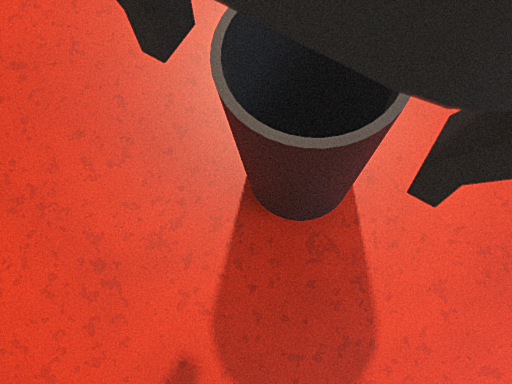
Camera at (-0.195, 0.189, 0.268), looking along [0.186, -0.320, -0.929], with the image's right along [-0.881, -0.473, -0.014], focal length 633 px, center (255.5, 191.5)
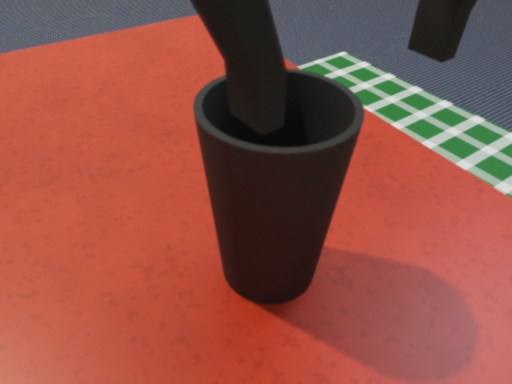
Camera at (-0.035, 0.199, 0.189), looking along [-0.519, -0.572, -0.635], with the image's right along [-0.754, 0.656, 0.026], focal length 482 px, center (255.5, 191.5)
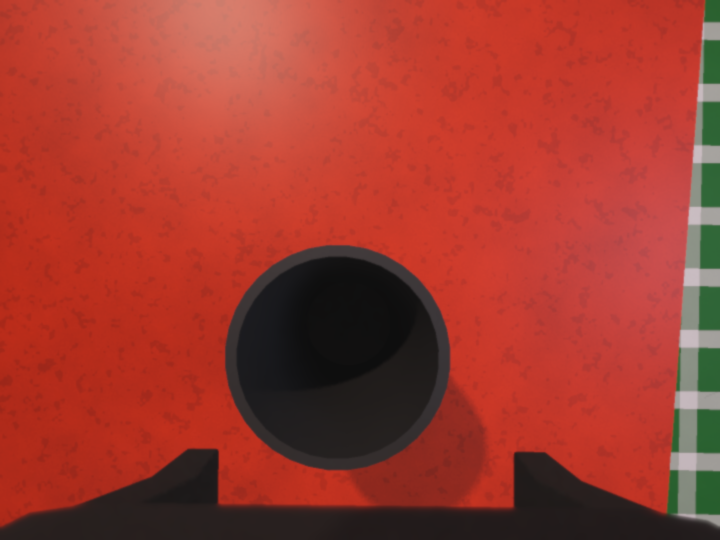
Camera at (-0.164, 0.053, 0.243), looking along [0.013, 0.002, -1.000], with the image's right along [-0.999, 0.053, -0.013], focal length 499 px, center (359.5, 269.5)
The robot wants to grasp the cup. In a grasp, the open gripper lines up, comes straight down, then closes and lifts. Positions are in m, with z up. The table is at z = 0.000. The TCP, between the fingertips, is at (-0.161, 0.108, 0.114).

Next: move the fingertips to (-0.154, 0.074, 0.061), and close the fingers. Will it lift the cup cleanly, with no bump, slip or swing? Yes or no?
Yes

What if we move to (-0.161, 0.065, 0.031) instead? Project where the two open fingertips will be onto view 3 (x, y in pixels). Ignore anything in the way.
(271, 295) and (450, 296)

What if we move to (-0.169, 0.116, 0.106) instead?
(258, 495) and (536, 498)
